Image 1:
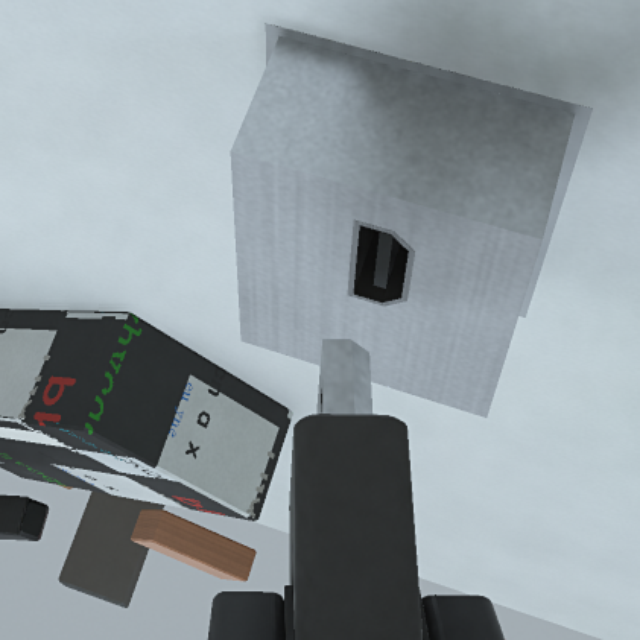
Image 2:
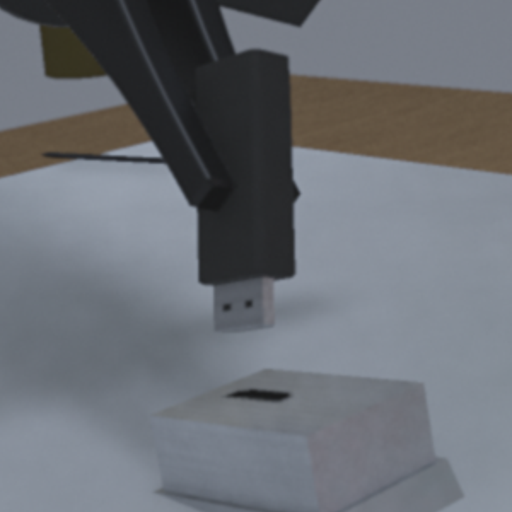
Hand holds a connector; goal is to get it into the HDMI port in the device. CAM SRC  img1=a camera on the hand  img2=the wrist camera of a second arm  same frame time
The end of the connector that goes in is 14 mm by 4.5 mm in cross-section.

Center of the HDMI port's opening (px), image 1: [380, 267]
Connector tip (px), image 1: [342, 377]
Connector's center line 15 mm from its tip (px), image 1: [348, 525]
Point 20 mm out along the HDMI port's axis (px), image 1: [321, 448]
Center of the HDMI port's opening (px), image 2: [260, 395]
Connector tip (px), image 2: [247, 329]
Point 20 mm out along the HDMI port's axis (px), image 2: [242, 291]
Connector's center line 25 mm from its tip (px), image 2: [244, 196]
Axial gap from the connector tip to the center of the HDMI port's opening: 12.7 mm
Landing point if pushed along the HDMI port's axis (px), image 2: [259, 395]
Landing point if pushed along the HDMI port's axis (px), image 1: [379, 266]

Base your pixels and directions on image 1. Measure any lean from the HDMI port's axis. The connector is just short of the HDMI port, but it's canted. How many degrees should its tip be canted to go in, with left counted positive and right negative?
-17.5°

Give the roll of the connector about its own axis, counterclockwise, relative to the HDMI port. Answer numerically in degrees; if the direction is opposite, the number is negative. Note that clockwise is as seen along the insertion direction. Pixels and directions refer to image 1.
0.0

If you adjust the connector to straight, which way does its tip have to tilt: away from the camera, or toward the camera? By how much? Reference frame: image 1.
Toward the camera, 9.8 degrees

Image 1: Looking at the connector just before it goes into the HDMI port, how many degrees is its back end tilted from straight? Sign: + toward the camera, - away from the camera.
+9.8°
